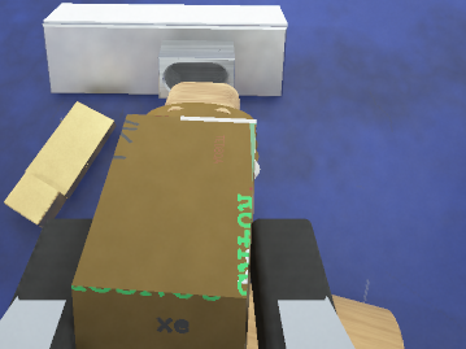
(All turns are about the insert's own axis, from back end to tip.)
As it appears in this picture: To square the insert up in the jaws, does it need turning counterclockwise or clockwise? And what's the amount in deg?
0°

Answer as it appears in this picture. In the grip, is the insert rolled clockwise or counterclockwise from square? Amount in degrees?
0°
